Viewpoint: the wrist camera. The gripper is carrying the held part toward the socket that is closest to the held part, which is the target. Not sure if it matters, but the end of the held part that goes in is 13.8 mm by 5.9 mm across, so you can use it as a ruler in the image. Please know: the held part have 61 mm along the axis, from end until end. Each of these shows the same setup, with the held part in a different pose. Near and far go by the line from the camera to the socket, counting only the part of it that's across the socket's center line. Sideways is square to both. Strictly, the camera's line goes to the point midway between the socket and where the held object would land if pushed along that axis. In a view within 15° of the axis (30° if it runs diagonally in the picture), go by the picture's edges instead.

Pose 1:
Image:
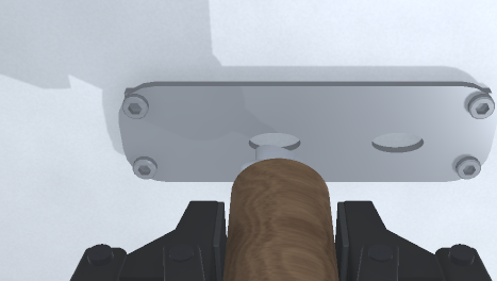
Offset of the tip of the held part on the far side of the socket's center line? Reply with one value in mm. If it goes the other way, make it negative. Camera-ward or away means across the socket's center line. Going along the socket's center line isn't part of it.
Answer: -0.5
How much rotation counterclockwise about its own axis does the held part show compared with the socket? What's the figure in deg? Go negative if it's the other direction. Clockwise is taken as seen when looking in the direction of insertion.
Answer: -23
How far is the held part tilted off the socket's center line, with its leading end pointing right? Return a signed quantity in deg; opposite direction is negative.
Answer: 0
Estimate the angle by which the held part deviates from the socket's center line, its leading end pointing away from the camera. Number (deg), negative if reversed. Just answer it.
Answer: 0
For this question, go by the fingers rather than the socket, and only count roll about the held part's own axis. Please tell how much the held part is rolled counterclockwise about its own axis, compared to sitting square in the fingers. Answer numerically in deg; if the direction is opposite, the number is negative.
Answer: -23
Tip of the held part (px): (279,156)
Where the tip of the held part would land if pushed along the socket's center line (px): (279,141)
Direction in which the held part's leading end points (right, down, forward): [-0.01, -0.60, 0.80]
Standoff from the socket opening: 7.5 mm

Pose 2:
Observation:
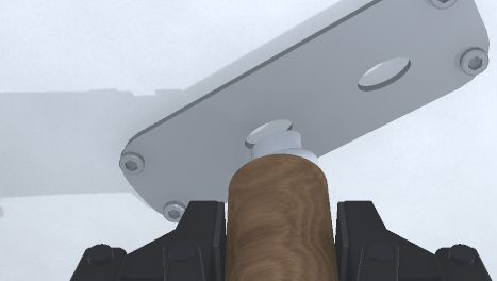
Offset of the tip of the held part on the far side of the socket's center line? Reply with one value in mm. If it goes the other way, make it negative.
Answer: -0.3
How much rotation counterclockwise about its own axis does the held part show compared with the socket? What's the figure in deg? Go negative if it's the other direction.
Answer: -7
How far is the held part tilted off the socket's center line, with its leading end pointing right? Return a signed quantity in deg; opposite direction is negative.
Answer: -2
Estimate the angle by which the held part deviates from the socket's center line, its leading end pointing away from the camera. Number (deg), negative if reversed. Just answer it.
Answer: -7
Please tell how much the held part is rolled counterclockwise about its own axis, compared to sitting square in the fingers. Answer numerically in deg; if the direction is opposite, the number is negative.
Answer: 24
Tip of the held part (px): (276,141)
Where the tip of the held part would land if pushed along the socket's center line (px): (276,133)
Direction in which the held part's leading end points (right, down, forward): [-0.03, -0.70, 0.71]
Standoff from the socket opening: 4.0 mm

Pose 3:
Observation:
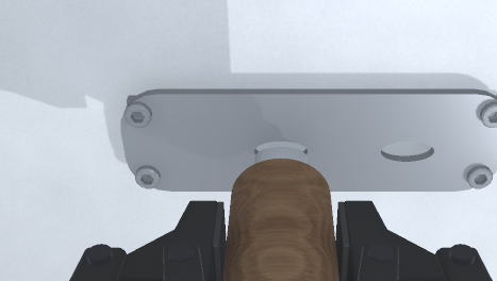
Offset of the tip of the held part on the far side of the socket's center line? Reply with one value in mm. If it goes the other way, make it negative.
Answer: 0.0
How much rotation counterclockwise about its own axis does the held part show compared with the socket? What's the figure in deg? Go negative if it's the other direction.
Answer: 0
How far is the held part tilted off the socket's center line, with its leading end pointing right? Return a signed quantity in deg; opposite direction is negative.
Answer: 0
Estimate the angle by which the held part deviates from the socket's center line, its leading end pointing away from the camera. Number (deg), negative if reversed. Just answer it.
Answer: 0
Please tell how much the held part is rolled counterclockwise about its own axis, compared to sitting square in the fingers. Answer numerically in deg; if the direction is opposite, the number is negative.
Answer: 0
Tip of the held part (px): (280,155)
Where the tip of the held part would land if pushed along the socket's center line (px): (280,151)
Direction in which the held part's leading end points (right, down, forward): [0.00, -0.61, 0.79]
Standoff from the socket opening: 2.0 mm

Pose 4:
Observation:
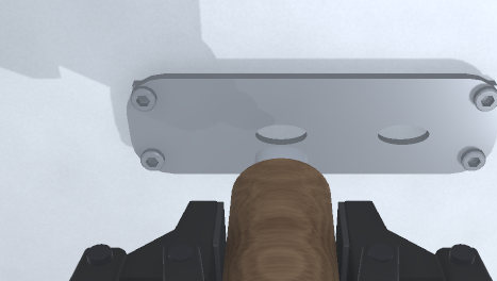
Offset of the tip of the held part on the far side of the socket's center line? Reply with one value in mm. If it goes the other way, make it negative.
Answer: 0.0
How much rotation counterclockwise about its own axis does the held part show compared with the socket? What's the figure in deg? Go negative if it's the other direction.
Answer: 0
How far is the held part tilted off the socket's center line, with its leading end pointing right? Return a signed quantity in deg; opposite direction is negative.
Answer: 0
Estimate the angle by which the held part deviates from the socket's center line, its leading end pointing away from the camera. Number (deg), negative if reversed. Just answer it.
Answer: 0
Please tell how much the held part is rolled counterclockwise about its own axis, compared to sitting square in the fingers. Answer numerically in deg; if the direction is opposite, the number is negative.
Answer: 0
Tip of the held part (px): (281,154)
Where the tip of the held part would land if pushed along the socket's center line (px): (281,134)
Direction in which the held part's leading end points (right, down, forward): [0.00, -0.61, 0.79]
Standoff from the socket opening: 10.1 mm

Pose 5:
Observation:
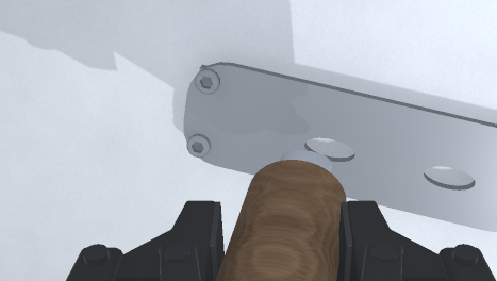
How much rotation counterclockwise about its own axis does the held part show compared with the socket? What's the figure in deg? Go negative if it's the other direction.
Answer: 6
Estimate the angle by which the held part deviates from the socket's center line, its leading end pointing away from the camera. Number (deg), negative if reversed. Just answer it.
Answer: -8
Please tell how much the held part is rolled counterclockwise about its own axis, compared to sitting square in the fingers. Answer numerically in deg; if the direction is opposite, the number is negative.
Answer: -4
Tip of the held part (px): (306,159)
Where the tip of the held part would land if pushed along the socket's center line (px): (310,145)
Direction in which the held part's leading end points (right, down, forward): [0.16, -0.58, 0.80]
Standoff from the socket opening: 9.6 mm

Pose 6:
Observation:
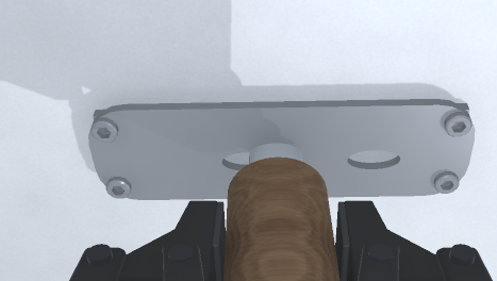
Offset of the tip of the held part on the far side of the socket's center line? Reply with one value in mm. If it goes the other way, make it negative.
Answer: -5.0
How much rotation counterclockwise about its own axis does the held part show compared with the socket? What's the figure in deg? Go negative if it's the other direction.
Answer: -1
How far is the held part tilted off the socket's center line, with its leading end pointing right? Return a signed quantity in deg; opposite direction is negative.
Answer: -2
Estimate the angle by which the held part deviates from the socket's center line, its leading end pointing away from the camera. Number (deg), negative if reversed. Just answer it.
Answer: 2
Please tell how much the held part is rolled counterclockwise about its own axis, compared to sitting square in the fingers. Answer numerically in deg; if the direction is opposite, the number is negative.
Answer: 0
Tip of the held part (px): (275,151)
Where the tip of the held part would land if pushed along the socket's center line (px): (275,148)
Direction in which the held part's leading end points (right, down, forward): [-0.03, -0.63, 0.77]
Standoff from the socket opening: 1.6 mm

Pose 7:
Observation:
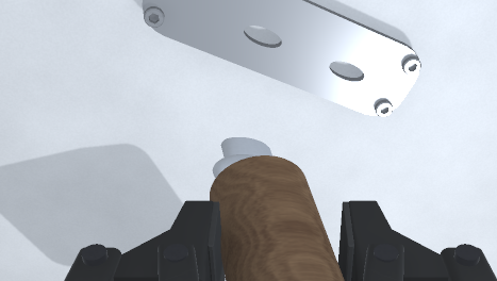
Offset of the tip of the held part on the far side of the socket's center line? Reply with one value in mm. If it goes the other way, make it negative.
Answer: -3.0
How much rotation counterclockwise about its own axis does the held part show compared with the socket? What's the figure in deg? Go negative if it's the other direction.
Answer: 6
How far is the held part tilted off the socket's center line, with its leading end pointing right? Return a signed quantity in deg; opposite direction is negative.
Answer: -7
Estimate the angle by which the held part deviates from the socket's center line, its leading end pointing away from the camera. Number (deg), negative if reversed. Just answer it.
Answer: -4
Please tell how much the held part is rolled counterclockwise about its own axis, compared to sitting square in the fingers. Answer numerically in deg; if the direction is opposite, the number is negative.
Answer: -21
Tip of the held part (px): (245,146)
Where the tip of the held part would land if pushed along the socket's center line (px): (235,32)
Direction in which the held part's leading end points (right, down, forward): [-0.21, -0.67, 0.71]
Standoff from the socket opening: 70.0 mm

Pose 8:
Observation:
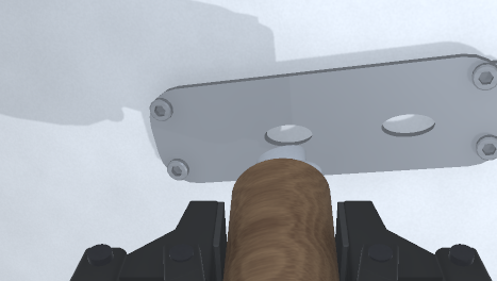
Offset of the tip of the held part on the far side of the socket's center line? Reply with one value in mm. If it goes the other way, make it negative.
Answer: -1.3
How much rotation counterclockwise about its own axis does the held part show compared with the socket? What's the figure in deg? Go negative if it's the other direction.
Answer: 7
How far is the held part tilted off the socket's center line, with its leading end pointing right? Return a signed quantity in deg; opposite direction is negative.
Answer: -16
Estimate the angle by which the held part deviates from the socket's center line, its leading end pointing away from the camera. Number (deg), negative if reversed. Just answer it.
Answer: -1
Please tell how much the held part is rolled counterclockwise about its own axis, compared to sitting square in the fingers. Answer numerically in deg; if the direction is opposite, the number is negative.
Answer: 19
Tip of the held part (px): (280,155)
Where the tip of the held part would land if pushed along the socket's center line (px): (293,134)
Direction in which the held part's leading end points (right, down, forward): [0.00, -0.61, 0.79]
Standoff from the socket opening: 15.0 mm
